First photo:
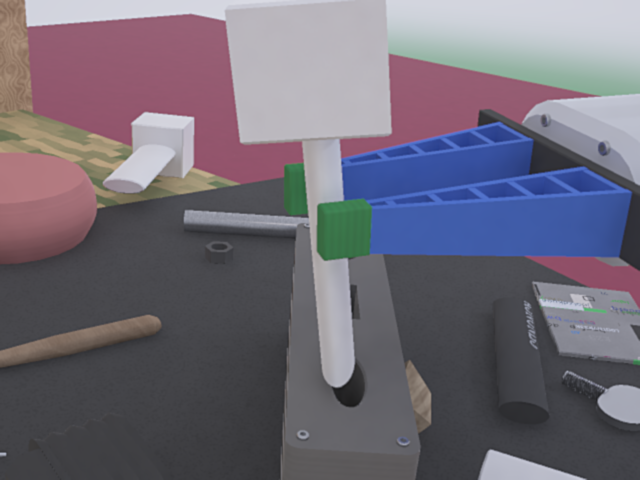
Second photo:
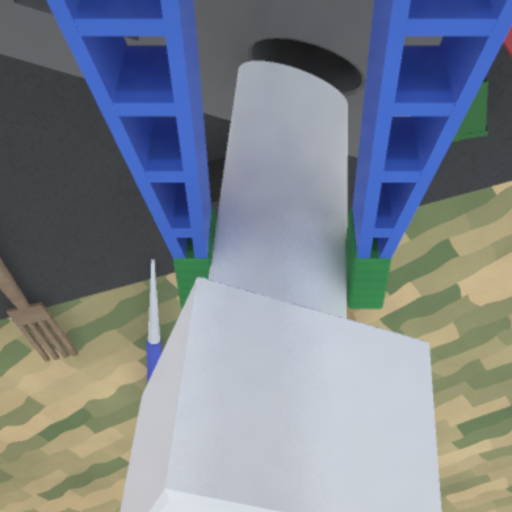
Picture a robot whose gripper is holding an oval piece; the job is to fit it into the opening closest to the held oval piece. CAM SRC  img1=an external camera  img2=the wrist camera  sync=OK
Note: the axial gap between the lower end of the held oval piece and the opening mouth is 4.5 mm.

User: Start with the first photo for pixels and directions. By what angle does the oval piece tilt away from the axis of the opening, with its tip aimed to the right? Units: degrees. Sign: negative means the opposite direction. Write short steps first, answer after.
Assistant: Tip at (338, 364)
50 mm back along its center line: (328, 234)
If it were straight, that would be at (352, 234)
The difference has a component of 24.1 px to the left
At about 3.05 px/mm, that's 24.1 / 3.05 = 7.9 mm
Its back end leans asin(7.9 / 50) = 9° that way, so its tip points to the right
Answer: +9
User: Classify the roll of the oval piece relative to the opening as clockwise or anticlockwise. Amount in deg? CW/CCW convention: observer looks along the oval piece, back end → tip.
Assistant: 3 degrees clockwise
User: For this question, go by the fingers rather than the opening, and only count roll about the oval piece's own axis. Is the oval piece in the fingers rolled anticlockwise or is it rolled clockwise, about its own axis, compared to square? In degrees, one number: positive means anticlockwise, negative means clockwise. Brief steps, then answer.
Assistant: Across its tip, its midline runs from (324, 364) to (352, 363)
Square in the fingers, that would run from (325, 367) to (351, 361)
So it's rolled about 21° clockwise
Answer: -21
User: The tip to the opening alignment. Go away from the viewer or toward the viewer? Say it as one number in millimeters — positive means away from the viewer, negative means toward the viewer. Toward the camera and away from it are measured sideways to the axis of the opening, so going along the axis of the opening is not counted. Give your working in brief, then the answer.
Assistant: The first photo: tip at (338, 364), opening at (348, 379)
The second photo: tip at (294, 86), opening at (307, 67)
Let g be the gap along the axis, d the offset away from the first photo's camera, and s the offset to the right in the first photo
s ≈ -4.0 mm
In the first photo it looks 4.9 mm out along the axis: 0.83 g + 0.55 d = 4.9
In the second photo it looks -3.8 mm across the axis (right is positive): -0.87 d + 0.48 s = -3.8
Solving: g = 4.5 mm, d = 2.2 mm
Answer: -2.2
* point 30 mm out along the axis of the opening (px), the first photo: (356, 305)
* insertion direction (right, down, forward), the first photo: [-0.08, 0.91, 0.40]
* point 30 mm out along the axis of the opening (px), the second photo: (311, 128)
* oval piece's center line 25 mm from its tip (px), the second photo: (289, 150)
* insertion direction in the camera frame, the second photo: [0.00, -0.74, 0.67]
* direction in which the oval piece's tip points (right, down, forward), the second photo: [0.06, -0.83, 0.55]
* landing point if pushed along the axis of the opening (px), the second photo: (293, 78)
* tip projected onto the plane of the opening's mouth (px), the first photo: (337, 374)
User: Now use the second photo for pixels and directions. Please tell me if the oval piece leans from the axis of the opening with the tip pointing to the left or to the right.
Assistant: right
